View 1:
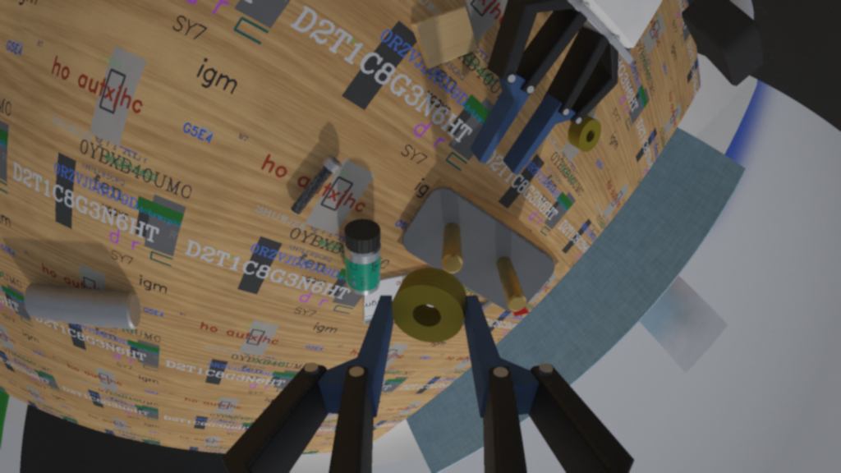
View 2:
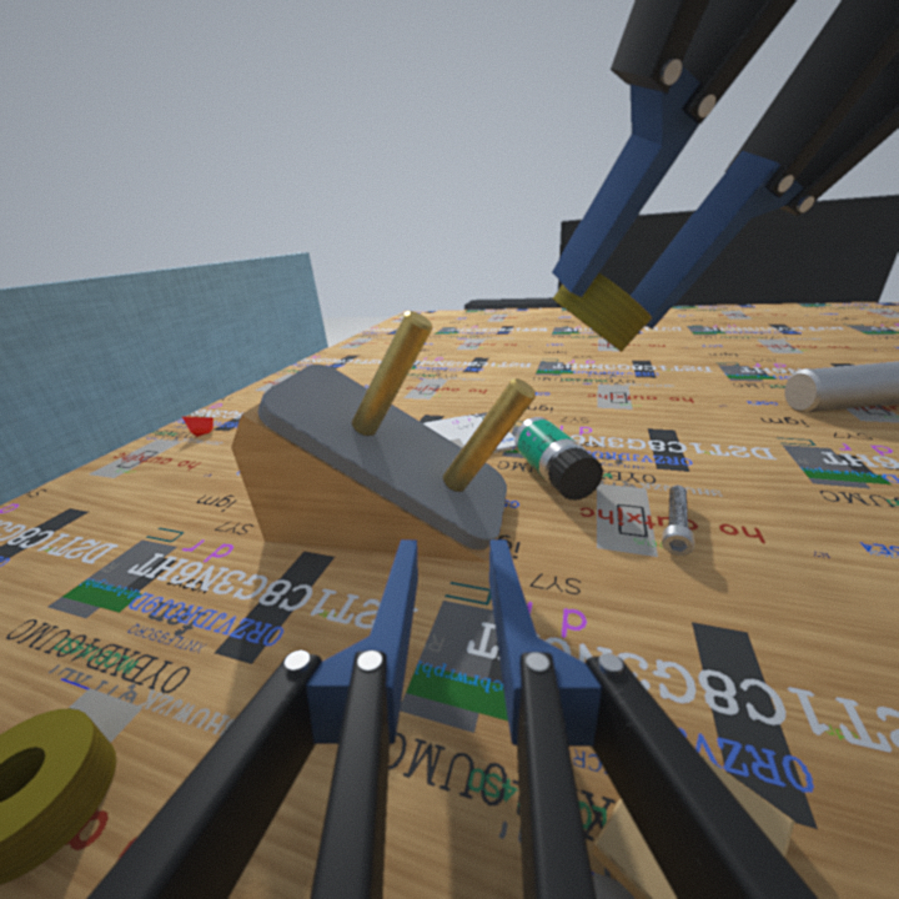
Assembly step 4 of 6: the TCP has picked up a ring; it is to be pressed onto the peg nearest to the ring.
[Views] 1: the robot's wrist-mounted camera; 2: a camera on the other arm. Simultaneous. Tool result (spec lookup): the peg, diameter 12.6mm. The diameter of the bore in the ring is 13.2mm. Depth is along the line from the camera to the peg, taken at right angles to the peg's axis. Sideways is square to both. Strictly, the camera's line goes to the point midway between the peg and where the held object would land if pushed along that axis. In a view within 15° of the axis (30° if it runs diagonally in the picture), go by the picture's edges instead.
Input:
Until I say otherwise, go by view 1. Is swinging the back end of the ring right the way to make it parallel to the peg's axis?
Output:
yes
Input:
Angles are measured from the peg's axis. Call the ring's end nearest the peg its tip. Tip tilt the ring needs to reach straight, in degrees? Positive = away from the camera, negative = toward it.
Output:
+4°
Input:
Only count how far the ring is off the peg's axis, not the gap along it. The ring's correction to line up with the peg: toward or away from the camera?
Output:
Toward
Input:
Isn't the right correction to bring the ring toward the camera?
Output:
Yes
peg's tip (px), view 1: [452, 264]
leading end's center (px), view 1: [432, 296]
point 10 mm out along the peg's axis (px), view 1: [451, 272]
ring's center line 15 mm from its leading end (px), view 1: [426, 315]
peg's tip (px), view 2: [525, 386]
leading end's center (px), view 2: [586, 325]
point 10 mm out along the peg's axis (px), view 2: [540, 366]
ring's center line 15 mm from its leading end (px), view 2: [614, 291]
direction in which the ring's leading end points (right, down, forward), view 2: [-0.57, 0.72, 0.39]
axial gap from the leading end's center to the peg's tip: 31.0 mm
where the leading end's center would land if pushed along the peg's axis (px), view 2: [538, 388]
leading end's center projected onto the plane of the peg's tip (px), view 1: [436, 268]
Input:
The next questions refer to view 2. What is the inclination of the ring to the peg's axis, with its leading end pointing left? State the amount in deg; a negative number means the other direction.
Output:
2
